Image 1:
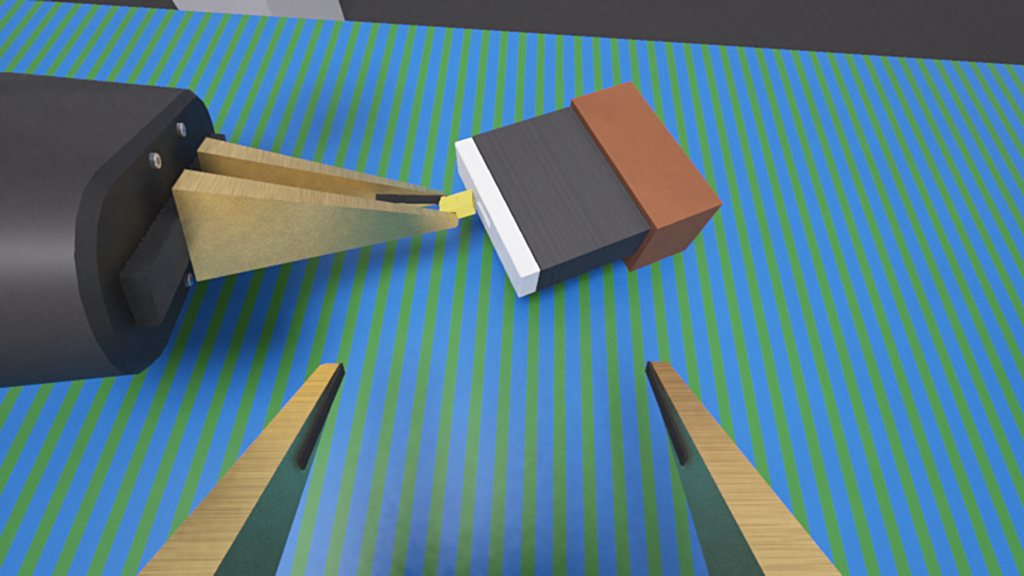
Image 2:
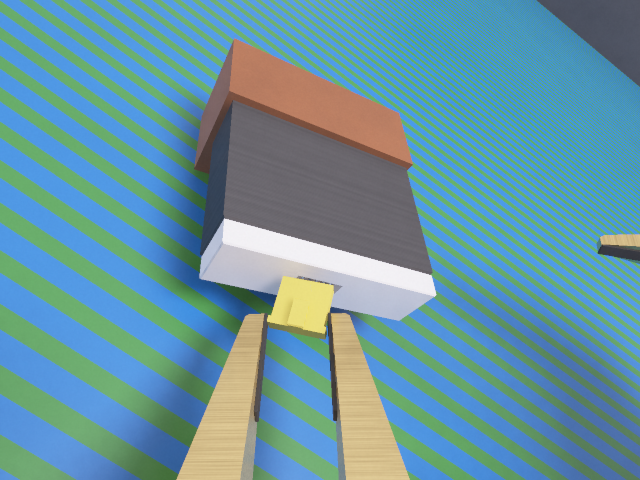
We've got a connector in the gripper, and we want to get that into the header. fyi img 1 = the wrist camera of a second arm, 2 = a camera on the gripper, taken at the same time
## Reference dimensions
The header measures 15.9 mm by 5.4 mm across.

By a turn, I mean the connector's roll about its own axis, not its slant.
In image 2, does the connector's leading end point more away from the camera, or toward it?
Away
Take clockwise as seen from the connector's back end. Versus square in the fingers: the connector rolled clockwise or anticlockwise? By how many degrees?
5° anticlockwise
